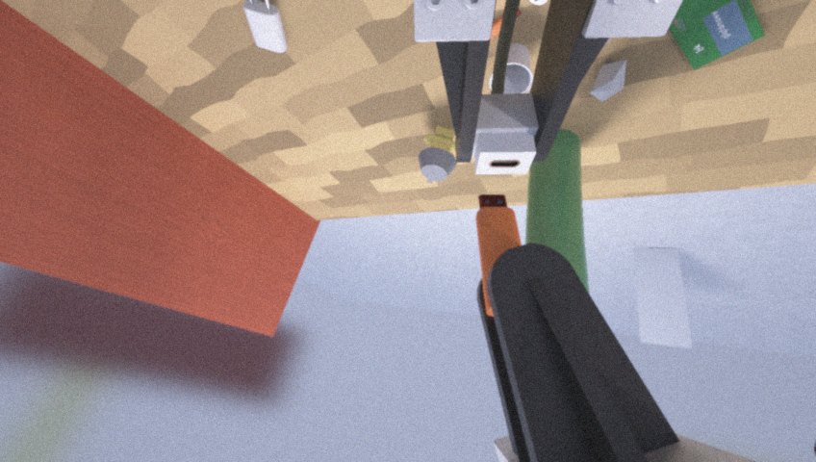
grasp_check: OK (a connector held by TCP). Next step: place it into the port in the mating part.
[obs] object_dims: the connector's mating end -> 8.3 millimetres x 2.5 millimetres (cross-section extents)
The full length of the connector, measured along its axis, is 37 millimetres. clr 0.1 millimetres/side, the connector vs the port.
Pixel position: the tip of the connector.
(491, 196)
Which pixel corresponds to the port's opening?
(504, 163)
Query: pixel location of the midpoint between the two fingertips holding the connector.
(508, 257)
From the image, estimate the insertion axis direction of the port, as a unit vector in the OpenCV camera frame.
[0.04, -0.89, 0.45]
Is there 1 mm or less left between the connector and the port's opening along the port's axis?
No
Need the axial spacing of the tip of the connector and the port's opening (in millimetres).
11 mm
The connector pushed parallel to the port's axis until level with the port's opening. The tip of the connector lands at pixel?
(488, 167)
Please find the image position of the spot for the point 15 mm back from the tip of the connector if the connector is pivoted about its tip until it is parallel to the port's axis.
(496, 240)
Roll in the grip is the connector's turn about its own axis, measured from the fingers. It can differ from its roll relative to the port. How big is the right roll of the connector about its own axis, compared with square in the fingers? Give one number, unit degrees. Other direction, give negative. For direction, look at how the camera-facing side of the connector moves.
0
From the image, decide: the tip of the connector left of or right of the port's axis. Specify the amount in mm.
Left, 5 mm
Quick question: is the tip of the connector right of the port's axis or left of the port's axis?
Left
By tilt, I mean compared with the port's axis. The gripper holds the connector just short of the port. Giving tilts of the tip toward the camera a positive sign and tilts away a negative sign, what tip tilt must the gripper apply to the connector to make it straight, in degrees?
+9°
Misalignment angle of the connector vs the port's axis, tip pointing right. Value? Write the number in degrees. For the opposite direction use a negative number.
-3
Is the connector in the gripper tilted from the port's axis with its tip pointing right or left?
Left
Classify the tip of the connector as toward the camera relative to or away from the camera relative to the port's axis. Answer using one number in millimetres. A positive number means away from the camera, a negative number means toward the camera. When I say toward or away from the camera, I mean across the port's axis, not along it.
1
